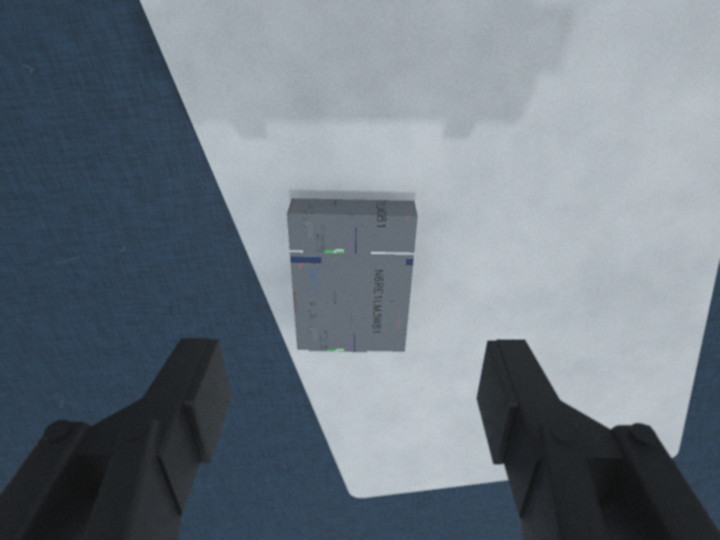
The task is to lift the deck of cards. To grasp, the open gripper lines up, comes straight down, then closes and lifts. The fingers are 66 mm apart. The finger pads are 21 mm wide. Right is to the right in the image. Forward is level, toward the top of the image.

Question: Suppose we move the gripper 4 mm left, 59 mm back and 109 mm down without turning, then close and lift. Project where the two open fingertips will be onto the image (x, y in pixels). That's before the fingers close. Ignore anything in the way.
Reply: (287, 300) and (413, 300)

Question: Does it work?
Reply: Yes

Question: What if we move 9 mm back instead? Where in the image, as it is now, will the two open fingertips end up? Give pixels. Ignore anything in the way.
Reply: (231, 393) and (475, 394)

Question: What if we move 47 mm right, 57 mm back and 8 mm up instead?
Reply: (397, 521) and (610, 522)

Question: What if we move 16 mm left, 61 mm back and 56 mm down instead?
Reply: (244, 377) and (397, 378)

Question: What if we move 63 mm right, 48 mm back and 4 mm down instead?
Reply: (449, 470) and (656, 471)

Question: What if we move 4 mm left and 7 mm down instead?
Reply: (216, 350) and (459, 350)

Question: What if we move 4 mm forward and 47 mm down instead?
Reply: (258, 260) and (454, 260)

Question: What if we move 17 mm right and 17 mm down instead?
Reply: (297, 327) and (526, 327)

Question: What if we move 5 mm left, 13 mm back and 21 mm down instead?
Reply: (233, 351) and (444, 351)
